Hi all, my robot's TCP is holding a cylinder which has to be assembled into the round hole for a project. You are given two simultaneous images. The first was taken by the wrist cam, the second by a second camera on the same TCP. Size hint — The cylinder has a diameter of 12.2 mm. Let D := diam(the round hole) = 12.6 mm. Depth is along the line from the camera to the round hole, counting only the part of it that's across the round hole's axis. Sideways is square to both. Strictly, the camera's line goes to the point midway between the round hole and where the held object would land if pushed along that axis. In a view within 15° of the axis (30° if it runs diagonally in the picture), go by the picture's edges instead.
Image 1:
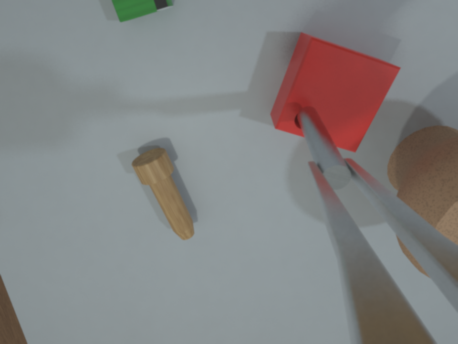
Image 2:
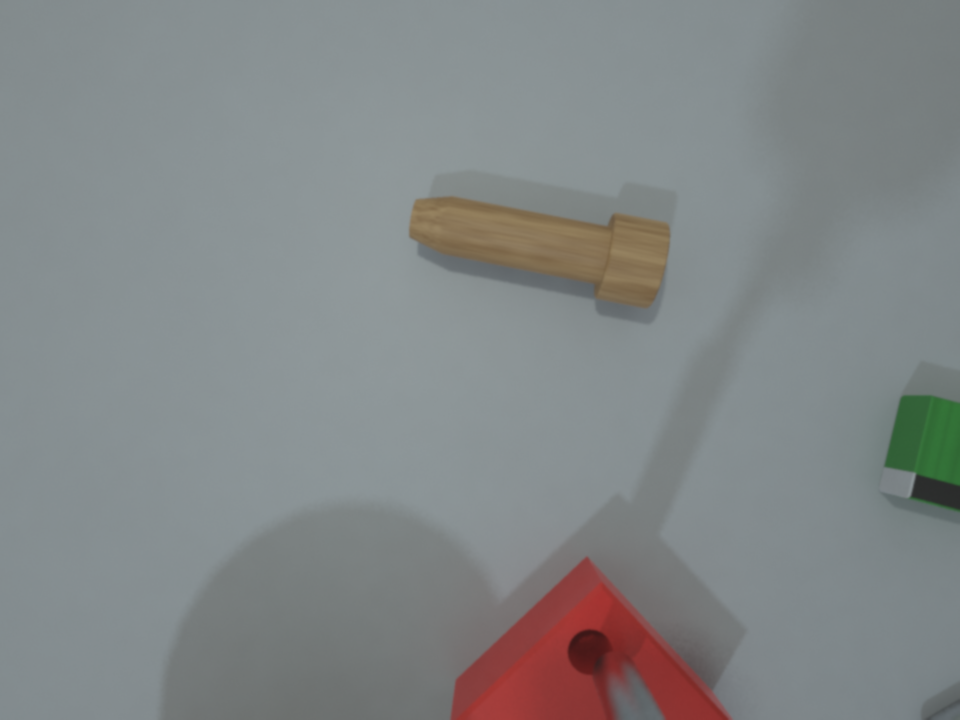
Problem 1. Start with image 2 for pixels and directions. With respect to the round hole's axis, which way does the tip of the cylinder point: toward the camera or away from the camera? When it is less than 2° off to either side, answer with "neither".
Away

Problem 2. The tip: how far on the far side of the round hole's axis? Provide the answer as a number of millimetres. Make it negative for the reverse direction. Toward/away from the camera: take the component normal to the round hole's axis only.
4.4

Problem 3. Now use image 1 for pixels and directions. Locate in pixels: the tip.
(307, 115)

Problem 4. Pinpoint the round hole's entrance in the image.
(304, 120)

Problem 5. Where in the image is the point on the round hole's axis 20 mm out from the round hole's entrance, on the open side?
(310, 131)

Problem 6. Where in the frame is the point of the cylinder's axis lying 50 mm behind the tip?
(324, 153)

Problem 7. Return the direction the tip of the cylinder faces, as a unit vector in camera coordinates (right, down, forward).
[0.04, -0.51, 0.86]

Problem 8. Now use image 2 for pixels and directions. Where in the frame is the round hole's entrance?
(590, 652)

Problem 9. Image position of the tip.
(615, 675)

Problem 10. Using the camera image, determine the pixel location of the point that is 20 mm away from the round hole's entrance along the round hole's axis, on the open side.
(601, 682)

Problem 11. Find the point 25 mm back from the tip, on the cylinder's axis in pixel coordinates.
(633, 714)

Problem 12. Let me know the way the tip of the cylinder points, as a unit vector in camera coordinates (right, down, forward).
[0.04, 0.10, 0.99]

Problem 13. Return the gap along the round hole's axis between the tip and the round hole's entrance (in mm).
9.3 mm

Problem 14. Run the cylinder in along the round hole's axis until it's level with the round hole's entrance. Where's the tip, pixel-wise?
(609, 661)

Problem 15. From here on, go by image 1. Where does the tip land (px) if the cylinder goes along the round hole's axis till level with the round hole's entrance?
(304, 111)
